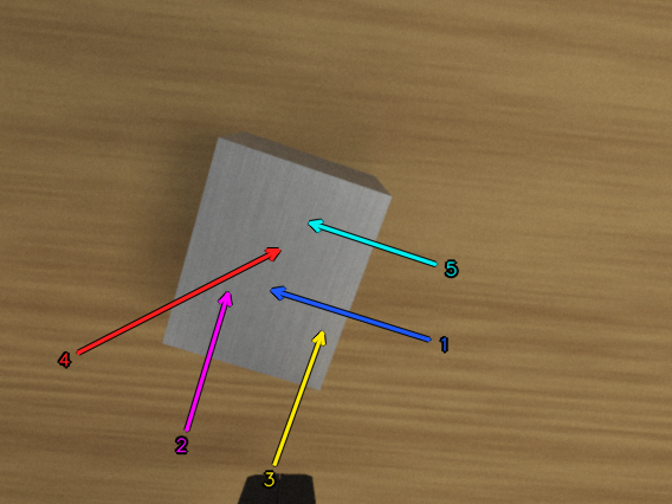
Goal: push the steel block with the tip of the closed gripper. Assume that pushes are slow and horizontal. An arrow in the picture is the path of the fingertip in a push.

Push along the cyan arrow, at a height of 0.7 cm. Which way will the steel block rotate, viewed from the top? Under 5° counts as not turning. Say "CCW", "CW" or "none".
CCW

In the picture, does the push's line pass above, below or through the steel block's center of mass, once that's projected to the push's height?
Above it

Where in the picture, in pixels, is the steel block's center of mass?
(279, 251)

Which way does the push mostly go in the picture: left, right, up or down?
left

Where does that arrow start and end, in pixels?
From (435, 264) to (310, 223)
